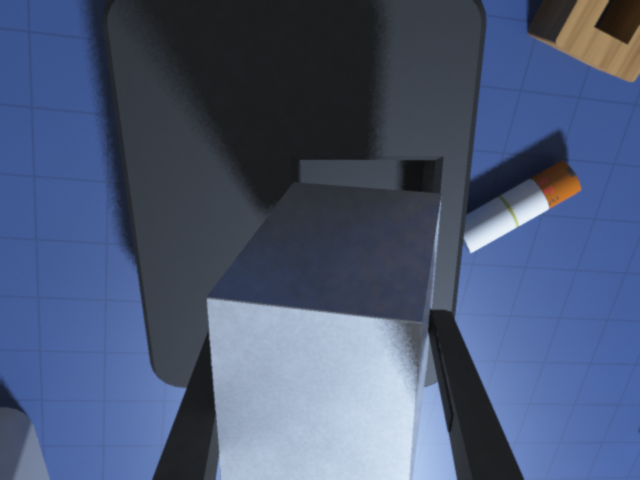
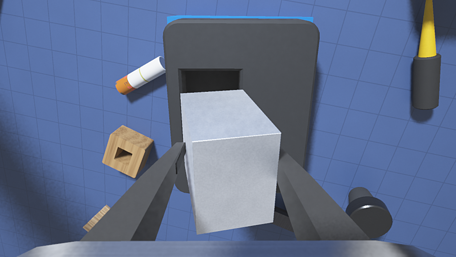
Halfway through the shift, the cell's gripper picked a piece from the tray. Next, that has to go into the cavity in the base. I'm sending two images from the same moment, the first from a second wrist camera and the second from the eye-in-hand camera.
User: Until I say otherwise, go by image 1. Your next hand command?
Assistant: Tilt the piece's rear end 12° right and 4° to the far side, pivoting on its leading end. Move the piece 1.6 mm right and 4.9 mm to the far side. Then push it straight in.

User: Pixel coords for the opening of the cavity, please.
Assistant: (364, 241)

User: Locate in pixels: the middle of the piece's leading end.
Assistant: (363, 273)

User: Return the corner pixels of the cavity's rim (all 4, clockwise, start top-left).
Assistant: (297, 162), (436, 162), (424, 312), (300, 312)

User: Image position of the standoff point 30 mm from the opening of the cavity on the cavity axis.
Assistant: (370, 288)

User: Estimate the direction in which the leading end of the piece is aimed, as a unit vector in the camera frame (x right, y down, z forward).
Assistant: [0.22, -0.41, 0.89]

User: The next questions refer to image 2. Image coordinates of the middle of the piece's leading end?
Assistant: (212, 128)

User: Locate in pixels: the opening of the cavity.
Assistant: (211, 107)

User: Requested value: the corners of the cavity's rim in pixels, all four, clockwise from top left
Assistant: (180, 71), (240, 71), (239, 140), (184, 140)

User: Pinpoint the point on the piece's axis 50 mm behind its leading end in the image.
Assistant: (229, 169)

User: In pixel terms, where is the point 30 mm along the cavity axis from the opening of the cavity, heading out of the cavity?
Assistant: (209, 122)

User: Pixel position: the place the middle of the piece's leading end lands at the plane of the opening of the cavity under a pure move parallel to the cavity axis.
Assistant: (214, 113)

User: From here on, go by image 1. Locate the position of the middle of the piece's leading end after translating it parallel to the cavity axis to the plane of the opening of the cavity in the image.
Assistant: (357, 228)

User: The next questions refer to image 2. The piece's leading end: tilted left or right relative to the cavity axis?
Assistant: left

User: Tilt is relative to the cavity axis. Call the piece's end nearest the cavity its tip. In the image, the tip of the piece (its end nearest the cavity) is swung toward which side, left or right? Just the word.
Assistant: left

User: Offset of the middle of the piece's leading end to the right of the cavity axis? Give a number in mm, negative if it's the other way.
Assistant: 2.9

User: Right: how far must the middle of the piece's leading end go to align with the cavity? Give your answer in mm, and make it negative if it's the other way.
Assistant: -2.9
